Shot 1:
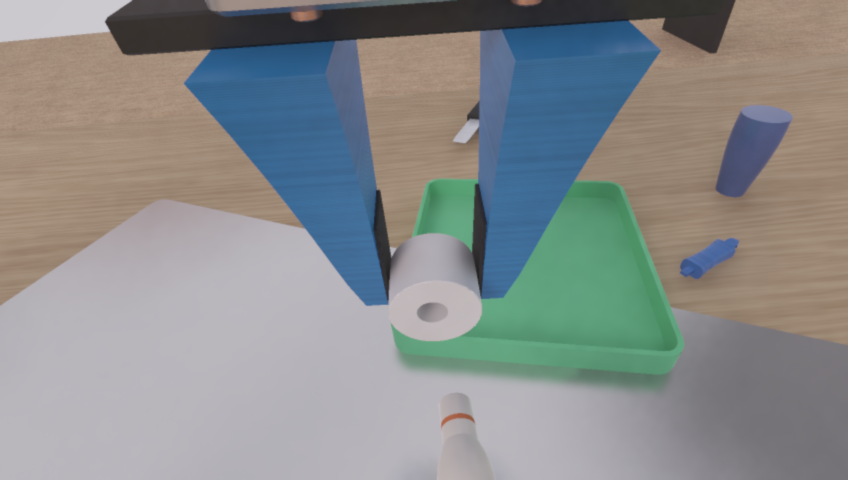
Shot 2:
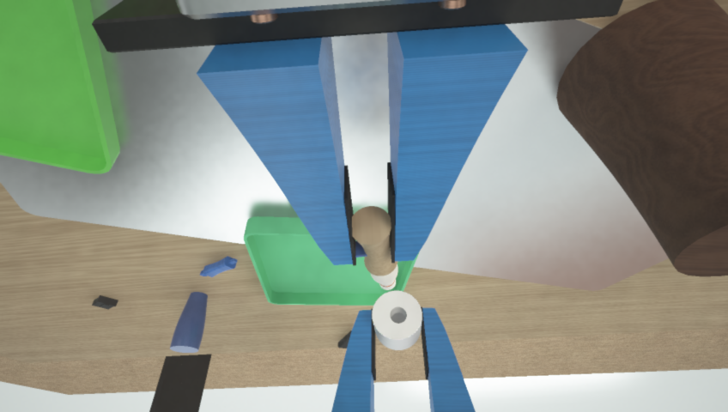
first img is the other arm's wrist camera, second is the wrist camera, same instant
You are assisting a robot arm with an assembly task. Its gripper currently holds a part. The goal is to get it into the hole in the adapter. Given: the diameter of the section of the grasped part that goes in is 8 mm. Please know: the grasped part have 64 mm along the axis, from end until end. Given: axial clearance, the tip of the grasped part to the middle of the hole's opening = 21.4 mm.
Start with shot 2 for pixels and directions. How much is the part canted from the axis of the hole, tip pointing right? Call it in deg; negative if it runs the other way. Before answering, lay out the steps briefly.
Tip at (387, 281)
50 mm back along its center line: (375, 241)
If it were straight, that would be at (381, 223)
The difference has a component of 7.0 px left
At about 2.8 px/mm, that's 7.0 / 2.8 = 2.5 mm
Its back end leans asin(2.5 / 50) = 3° that way, so its tip points right
Answer: 3

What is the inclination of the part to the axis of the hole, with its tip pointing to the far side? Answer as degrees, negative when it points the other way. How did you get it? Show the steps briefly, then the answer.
Tip at (387, 281)
50 mm back along its center line: (375, 241)
If it were straight, that would be at (381, 223)
The difference has a component of 17.2 px to the near side
At about 2.36 px/mm, that's 17.2 / 2.36 = 7.3 mm
Its back end leans asin(7.3 / 50) = 8° that way, so its tip points to the far side
Answer: 8

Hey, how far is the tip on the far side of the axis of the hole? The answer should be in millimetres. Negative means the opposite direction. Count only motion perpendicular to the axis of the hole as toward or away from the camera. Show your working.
Shot 2: tip at (387, 281), hole at (398, 315)
Shot 1: tip at (454, 402), hole at (432, 312)
Let g be the gap along the axis, d the offset away from shot 2's camera, and s the offset to the right in shot 2
s ≈ -3.8 mm
In shot 2 it looks 15.2 mm out along the axis: 0.34 g + 0.94 d + 0.03 s = 15.2
In shot 1 it looks 21.9 mm out along the axis: 0.78 g + 0.63 d + 0.03 s = 21.9
Solving: g = 21.3 mm, d = 8.6 mm
Answer: 8.6
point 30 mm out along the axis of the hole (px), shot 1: (438, 422)
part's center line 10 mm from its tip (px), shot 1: (460, 441)
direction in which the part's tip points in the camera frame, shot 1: [-0.06, -0.53, 0.84]
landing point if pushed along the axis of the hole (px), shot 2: (389, 299)
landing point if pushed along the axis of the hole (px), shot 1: (448, 330)

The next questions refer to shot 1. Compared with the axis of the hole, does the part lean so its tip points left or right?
left

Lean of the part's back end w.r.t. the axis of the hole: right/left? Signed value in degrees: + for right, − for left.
3
